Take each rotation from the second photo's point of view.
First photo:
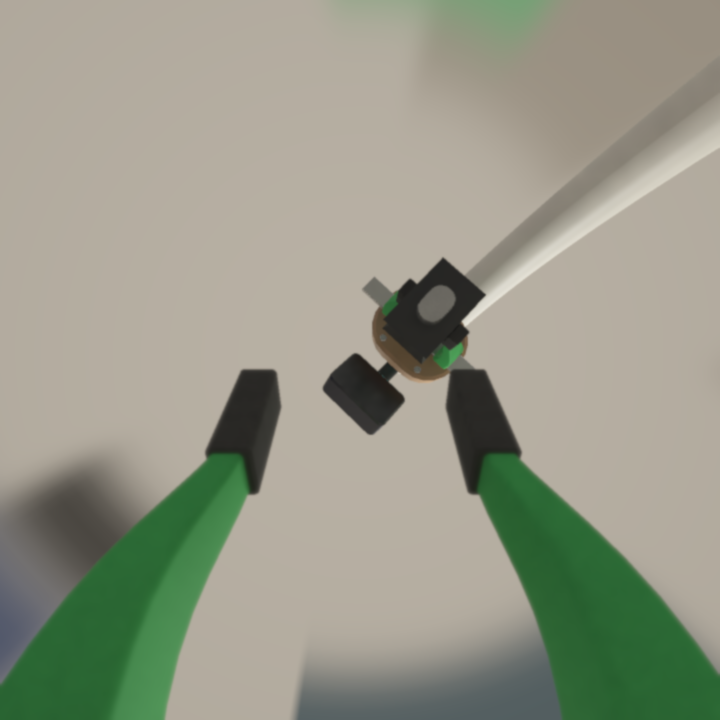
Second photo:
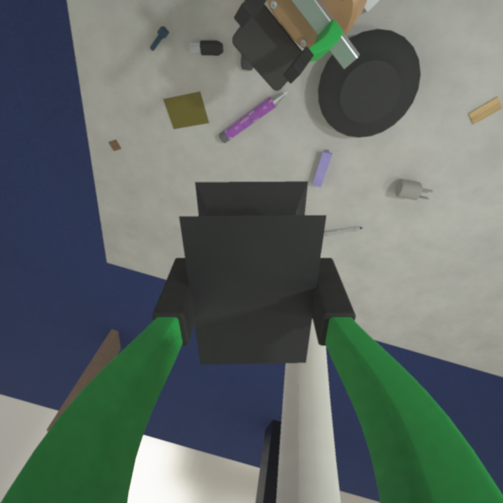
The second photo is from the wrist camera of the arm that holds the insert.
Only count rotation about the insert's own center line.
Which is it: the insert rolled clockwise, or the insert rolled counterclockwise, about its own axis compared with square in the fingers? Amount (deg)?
0.0 deg
